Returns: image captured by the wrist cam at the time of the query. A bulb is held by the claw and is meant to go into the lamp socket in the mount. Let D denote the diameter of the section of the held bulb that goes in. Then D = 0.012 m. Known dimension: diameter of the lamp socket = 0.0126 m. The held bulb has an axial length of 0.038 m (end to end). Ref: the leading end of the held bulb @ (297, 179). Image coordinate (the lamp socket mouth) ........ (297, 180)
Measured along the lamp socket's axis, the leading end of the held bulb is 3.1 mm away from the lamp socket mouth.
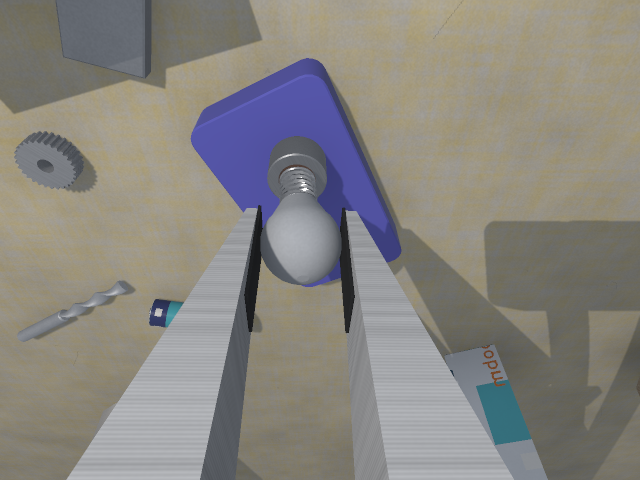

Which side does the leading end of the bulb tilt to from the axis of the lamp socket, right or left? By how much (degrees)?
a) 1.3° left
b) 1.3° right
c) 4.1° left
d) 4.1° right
c
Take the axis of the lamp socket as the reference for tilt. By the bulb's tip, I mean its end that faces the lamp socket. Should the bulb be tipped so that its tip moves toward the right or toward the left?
Its tip should move toward the right.
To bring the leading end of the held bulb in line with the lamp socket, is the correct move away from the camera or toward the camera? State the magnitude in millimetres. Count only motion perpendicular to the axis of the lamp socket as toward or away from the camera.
Away, 2.7 mm
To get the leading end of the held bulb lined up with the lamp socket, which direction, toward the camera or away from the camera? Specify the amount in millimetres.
Away, 2.7 mm
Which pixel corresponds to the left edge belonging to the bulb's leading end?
(279, 179)
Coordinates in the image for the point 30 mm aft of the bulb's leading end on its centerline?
(301, 254)
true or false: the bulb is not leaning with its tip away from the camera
true
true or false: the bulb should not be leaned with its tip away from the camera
false
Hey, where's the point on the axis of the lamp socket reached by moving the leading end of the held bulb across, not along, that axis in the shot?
(296, 185)
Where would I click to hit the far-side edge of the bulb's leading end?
(296, 191)
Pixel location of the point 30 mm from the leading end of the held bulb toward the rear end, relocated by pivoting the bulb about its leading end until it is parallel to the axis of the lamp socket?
(294, 241)
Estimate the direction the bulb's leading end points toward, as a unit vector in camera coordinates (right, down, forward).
[-0.08, -0.80, 0.60]
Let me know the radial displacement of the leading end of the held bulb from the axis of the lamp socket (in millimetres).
2.7 mm
